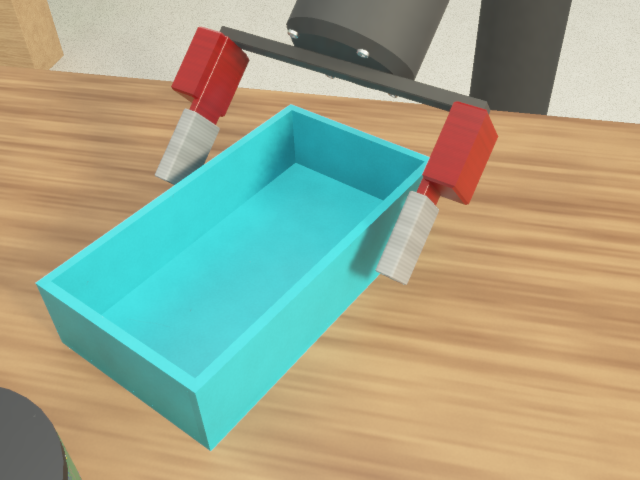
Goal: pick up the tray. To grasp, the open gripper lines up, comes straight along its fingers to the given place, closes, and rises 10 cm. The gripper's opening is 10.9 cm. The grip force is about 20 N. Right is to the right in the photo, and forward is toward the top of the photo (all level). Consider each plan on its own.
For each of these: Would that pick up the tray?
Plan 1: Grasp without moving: Yes
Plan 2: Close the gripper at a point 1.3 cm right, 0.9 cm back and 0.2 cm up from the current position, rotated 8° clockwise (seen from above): No
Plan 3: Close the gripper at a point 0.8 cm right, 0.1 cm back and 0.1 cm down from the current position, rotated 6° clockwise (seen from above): Yes
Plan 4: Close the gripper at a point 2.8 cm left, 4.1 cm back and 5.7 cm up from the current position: No
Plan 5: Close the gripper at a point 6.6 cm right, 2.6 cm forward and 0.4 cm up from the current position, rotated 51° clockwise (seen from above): No
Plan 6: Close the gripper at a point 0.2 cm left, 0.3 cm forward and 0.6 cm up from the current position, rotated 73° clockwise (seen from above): No
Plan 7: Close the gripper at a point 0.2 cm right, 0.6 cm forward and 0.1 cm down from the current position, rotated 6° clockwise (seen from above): Yes
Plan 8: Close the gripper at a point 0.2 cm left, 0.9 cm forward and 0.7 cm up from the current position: Yes
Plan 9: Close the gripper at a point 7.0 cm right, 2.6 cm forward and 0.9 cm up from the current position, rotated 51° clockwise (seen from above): No
